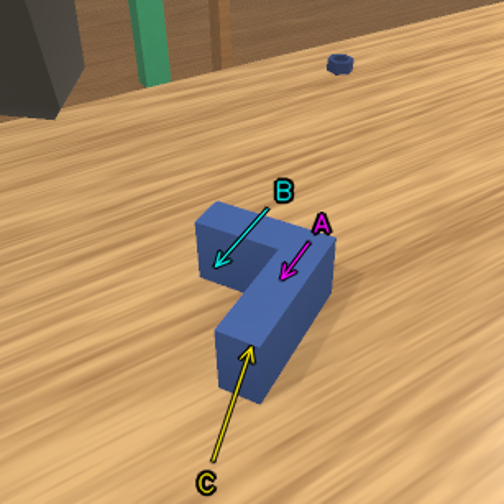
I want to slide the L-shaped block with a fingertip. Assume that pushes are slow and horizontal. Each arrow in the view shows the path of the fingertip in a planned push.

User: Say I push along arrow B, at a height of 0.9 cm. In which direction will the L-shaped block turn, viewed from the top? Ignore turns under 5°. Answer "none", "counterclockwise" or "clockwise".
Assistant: counterclockwise
